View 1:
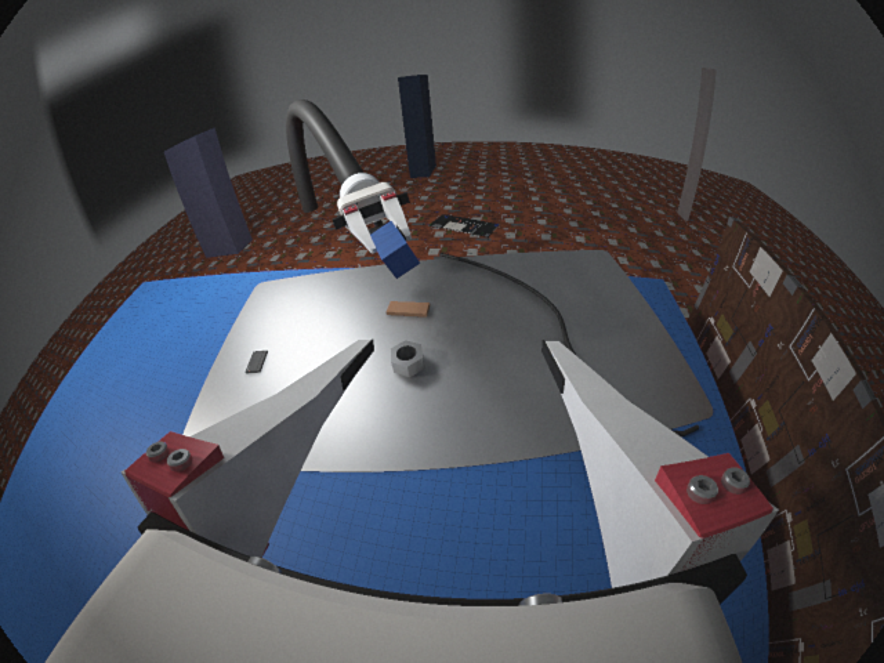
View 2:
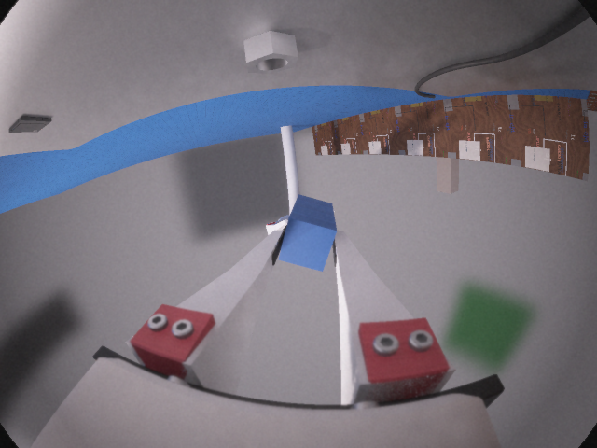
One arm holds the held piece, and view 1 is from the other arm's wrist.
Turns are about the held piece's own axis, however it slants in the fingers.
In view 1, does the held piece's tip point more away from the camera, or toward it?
Toward
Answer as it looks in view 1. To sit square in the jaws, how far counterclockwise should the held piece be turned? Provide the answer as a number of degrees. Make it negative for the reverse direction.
-16.0
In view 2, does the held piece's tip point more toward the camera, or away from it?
Away
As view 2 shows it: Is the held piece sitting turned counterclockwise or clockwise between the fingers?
Clockwise
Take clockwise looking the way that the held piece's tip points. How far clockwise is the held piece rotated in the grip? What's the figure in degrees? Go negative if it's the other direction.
16.0
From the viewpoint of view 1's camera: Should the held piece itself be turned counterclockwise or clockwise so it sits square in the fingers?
Clockwise
